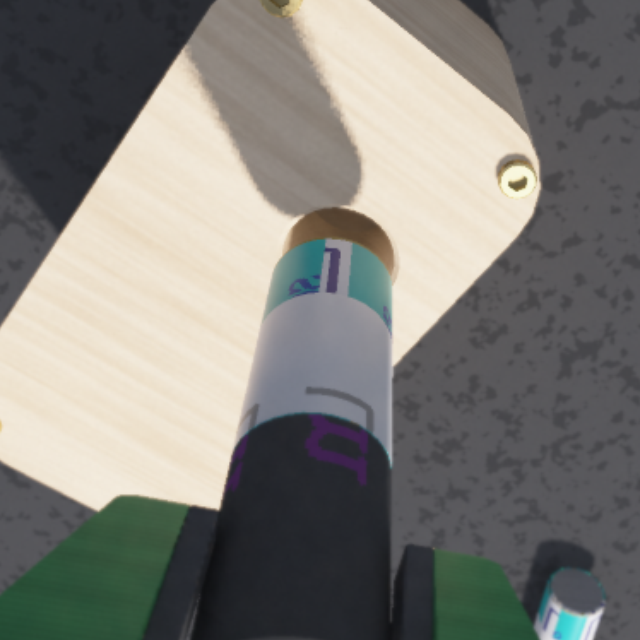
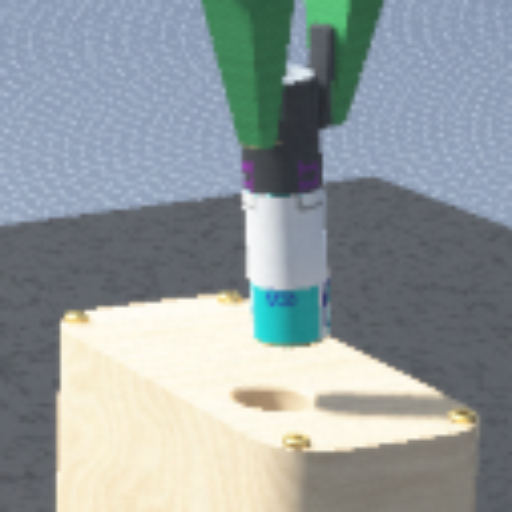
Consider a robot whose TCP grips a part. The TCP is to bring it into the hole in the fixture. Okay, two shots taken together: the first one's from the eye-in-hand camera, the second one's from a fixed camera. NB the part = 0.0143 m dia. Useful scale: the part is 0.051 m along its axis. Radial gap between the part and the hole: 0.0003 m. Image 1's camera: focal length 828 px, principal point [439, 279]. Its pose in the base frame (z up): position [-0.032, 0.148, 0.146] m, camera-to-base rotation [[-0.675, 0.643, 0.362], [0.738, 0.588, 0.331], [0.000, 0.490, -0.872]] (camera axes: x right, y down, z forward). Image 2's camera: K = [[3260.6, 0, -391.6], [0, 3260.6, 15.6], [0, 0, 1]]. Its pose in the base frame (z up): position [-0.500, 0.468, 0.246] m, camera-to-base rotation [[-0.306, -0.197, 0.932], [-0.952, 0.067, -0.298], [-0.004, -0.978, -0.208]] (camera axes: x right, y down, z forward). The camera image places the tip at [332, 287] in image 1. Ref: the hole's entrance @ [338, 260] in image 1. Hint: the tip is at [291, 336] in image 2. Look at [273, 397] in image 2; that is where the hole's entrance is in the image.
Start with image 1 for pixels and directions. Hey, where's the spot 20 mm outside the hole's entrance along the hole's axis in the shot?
[318, 344]
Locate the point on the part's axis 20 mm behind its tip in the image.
[319, 402]
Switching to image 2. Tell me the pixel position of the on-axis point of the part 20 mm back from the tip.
[285, 233]
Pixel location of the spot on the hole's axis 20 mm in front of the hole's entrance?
[278, 294]
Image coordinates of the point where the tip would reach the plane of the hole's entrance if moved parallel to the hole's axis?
[289, 401]
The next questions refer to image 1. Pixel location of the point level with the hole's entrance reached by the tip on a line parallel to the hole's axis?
[343, 239]
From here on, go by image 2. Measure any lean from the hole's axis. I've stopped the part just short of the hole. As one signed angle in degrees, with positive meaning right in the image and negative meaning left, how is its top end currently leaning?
-5.2°
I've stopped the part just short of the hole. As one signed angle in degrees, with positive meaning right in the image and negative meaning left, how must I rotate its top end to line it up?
5.2°
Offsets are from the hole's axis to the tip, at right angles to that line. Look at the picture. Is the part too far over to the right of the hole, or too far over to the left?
right
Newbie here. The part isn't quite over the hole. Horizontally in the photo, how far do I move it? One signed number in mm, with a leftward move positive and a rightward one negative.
+2.8 mm
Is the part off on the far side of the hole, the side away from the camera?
No
